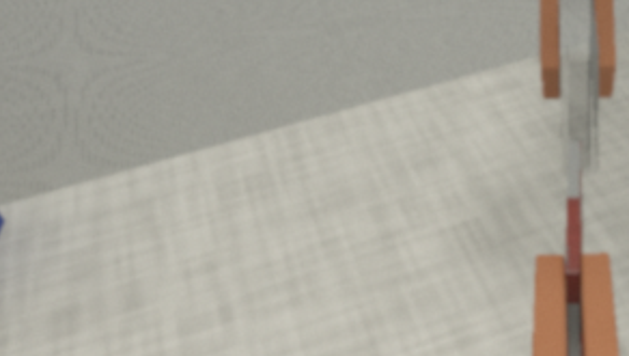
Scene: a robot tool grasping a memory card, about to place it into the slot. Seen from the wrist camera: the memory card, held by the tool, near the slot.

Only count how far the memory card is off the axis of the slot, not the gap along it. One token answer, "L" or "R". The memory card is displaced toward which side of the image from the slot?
L

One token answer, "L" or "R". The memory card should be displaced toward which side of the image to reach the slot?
R

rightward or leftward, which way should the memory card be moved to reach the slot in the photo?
rightward

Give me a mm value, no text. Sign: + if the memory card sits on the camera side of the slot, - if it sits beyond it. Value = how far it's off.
2

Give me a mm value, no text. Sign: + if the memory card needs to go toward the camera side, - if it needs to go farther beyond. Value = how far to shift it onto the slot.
-2

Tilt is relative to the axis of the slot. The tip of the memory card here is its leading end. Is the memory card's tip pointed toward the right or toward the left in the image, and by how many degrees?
Toward the right, 2°

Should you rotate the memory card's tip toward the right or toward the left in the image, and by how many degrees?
Toward the left, 2°
